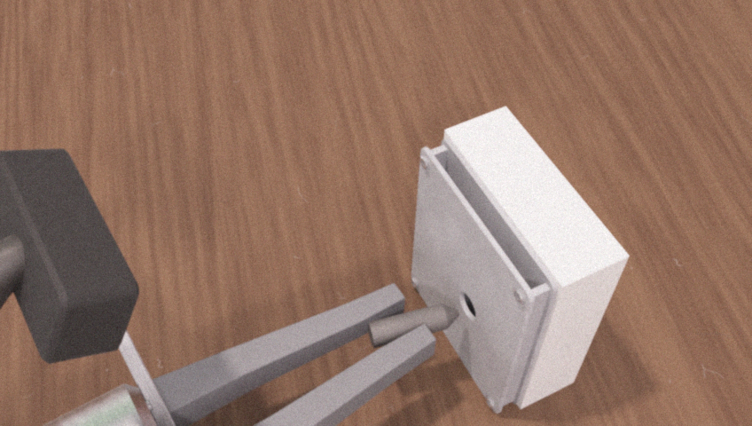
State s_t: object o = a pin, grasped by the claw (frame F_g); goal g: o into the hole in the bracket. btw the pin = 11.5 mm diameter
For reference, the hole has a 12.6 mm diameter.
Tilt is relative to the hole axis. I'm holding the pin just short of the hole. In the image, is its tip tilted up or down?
Down

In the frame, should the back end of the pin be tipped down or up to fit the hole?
down

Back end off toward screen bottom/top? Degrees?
Toward screen top, 10°

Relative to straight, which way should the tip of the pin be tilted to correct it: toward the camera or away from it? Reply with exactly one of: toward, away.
away

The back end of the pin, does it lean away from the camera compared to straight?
Yes

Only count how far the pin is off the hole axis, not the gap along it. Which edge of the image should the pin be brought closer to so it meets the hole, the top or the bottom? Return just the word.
top

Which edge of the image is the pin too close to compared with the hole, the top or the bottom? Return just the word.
bottom

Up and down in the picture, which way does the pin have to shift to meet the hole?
Up
